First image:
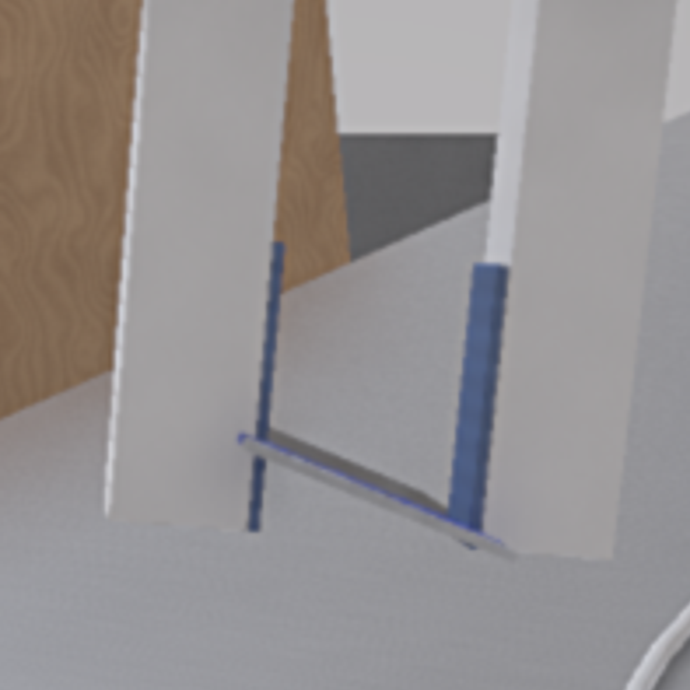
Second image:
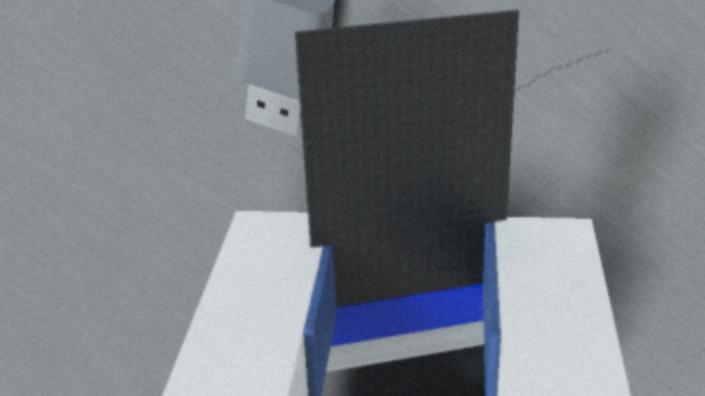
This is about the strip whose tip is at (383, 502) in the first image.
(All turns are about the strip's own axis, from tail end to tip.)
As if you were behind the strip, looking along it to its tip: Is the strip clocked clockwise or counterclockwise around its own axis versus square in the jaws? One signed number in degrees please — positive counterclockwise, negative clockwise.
18
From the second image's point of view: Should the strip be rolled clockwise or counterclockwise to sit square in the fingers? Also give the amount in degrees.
clockwise, 18 degrees
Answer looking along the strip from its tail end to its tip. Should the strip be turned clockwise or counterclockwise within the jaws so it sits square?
clockwise
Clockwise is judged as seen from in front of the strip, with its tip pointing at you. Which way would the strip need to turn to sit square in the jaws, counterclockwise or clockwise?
counterclockwise
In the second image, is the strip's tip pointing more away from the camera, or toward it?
away
